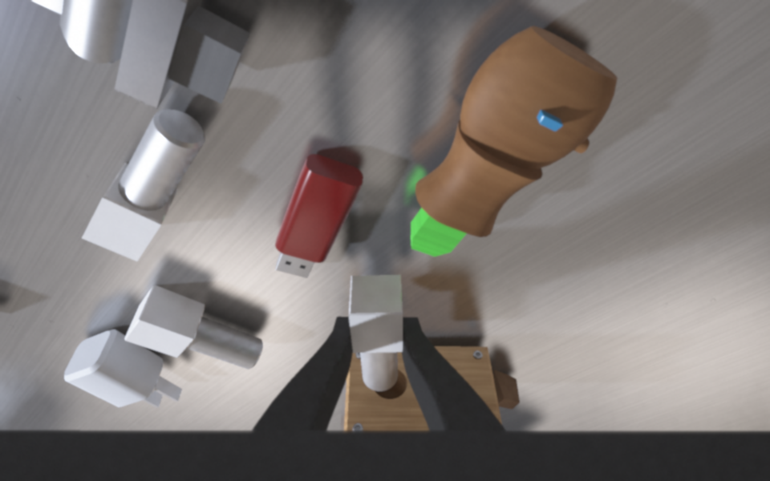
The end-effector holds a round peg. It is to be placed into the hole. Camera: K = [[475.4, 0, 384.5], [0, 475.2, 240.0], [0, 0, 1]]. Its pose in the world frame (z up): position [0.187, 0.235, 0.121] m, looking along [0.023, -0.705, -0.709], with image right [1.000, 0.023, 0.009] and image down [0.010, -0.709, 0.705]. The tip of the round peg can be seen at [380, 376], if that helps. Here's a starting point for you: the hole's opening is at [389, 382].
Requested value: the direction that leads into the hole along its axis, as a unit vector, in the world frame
[0.00, -1.00, 0.00]
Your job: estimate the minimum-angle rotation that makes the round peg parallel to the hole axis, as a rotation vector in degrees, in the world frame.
[2, 0, -3]
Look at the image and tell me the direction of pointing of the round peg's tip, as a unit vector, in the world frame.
[0.05, -1.00, 0.03]
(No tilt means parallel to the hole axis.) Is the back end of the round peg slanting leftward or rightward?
It slants leftward.
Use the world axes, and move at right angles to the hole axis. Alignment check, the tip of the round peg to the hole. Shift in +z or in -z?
-z
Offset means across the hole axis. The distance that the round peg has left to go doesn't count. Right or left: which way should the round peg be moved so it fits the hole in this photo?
right
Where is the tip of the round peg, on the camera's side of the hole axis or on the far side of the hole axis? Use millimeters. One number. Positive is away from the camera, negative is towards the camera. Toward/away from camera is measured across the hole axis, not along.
-4
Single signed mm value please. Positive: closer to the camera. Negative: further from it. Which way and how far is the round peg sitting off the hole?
4
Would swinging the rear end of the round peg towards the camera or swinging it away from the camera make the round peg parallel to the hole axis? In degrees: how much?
Towards, 1.4°
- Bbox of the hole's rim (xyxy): [372, 367, 407, 399]
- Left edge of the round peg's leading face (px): [365, 376]
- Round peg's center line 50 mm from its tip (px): [375, 294]
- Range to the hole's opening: 20.8 cm
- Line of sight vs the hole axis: 28.6°
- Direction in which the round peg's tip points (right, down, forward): [0.02, 0.73, 0.69]
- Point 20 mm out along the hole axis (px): [391, 357]
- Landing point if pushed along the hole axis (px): [379, 391]
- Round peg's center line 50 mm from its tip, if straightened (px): [382, 297]
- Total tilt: 3.0°
